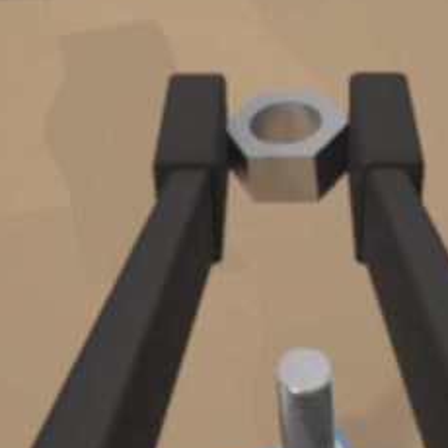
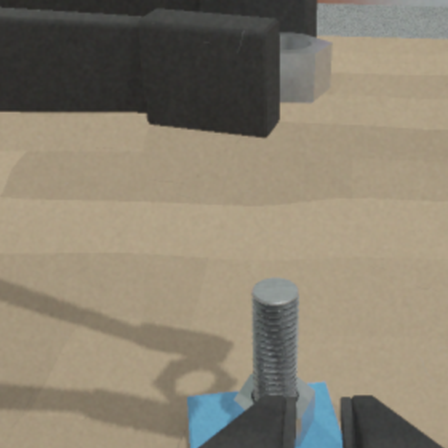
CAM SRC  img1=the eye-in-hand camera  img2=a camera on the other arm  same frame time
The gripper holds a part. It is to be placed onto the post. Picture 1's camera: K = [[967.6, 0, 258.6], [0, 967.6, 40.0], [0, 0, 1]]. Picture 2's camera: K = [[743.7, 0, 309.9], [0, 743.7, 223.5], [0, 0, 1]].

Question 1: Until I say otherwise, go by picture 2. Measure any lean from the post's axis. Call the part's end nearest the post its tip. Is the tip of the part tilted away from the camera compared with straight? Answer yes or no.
no

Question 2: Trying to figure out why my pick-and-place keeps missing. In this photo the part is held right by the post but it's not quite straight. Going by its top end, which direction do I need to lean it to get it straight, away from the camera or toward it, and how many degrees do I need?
Toward the camera, 3°

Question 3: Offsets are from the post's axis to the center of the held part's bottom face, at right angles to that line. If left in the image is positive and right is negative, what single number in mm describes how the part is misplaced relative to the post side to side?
-1 mm

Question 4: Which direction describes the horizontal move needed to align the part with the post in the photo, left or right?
Left
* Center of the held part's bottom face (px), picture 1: (290, 168)
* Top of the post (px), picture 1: (304, 368)
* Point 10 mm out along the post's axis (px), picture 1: (302, 334)
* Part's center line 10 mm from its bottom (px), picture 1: (285, 123)
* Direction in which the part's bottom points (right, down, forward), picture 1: [0.11, 0.86, 0.50]
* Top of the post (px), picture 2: (275, 289)
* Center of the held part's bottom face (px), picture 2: (279, 90)
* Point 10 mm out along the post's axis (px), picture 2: (275, 255)
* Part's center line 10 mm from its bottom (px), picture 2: (280, 43)
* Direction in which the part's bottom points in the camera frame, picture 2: [-0.04, 0.90, 0.44]
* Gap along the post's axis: 51 mm
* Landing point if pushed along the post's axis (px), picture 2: (278, 288)
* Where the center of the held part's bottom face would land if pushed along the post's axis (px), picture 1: (301, 366)
